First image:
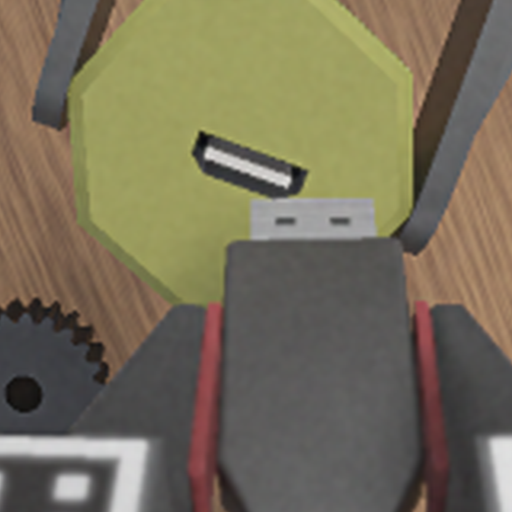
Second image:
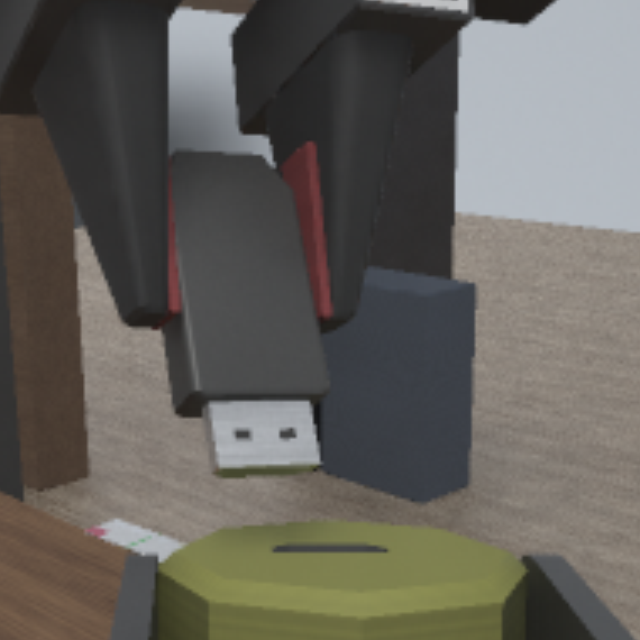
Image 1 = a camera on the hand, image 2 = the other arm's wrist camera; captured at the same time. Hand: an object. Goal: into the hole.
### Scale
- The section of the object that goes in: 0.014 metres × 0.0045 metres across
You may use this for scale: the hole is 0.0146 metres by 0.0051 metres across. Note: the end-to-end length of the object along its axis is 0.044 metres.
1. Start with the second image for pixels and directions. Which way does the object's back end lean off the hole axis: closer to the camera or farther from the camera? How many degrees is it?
farther, 24 deg

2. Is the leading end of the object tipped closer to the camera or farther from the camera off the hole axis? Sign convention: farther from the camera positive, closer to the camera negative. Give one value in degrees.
-24

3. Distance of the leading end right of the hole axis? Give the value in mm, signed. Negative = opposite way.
-8

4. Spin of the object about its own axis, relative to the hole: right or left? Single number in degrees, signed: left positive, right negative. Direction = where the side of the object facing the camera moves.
-22

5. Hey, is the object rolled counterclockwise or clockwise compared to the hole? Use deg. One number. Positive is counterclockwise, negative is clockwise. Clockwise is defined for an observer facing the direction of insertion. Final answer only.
22

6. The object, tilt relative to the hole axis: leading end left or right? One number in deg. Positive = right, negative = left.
10
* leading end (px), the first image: [312, 211]
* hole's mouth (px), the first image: [247, 168]
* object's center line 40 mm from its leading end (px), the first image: [321, 495]
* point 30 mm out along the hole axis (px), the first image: [241, 236]
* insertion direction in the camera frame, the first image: [-0.05, -0.24, 0.97]
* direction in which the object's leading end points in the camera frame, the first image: [-0.03, -0.65, 0.76]
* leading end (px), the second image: [264, 472]
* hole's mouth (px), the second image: [329, 548]
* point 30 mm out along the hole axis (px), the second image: [332, 312]
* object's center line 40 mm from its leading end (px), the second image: [217, 192]
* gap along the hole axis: 10 mm
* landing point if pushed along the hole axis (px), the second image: [263, 548]
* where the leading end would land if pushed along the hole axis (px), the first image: [309, 191]
